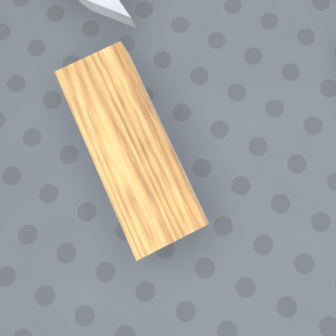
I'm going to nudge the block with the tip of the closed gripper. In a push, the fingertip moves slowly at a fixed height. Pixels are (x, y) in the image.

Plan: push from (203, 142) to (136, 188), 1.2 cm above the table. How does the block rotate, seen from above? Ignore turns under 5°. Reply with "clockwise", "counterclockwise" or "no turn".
clockwise
